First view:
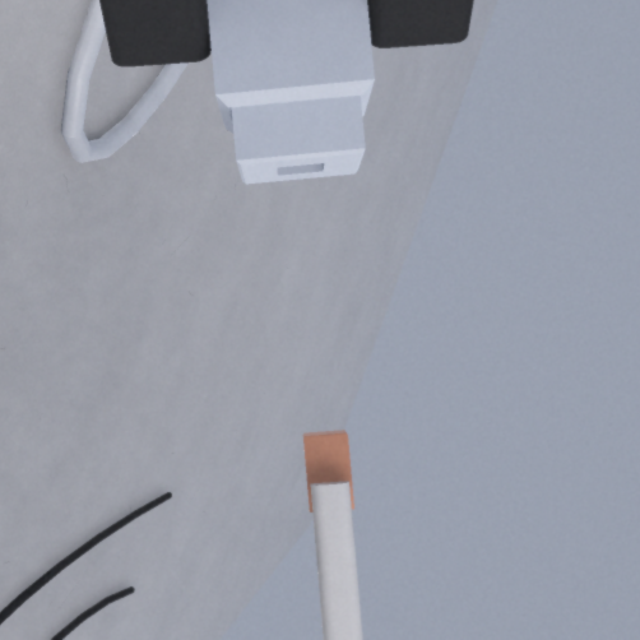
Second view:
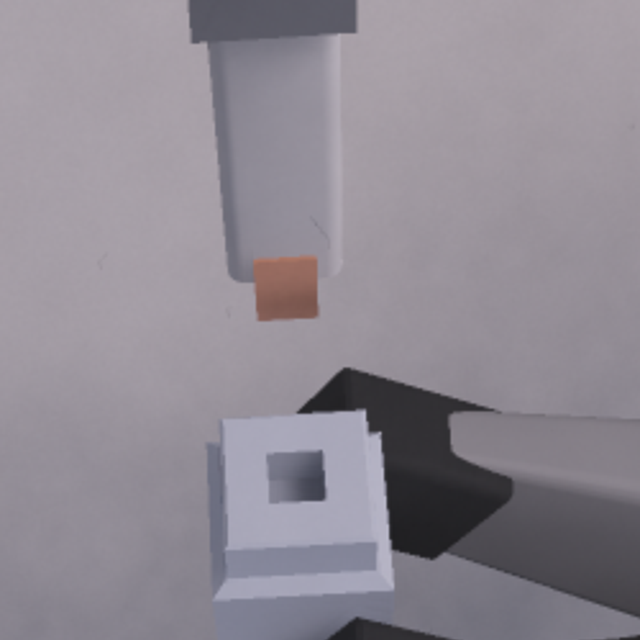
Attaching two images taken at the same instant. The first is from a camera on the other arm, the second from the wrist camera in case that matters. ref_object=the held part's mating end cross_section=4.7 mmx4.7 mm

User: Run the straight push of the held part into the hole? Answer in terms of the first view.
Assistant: Yes. It's lined up and straight, so push it straight in.
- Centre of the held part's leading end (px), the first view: (324, 432)
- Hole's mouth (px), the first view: (300, 169)
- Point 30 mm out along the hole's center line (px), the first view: (325, 442)
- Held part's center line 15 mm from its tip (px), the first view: (336, 573)
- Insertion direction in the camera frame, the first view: [-0.09, -0.99, 0.08]
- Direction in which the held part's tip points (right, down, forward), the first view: [-0.08, -0.99, 0.08]
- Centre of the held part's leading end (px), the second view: (286, 295)
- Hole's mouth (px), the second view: (296, 476)
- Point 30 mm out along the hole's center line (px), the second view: (287, 287)
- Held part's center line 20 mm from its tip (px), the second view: (278, 134)
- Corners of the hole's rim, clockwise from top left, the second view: (266, 453), (323, 450), (326, 500), (269, 503)
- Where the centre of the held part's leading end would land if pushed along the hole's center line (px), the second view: (295, 476)
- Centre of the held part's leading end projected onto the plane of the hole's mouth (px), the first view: (300, 169)
